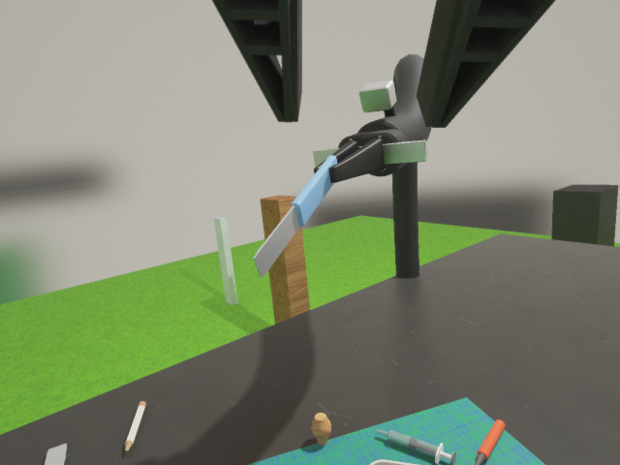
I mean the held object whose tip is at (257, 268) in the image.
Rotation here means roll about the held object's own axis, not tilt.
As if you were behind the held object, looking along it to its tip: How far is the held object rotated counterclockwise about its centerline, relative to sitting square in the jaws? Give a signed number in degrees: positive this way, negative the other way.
8

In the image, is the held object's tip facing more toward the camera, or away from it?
toward

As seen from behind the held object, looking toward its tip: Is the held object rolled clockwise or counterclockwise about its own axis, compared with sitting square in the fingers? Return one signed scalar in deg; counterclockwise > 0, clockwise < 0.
8
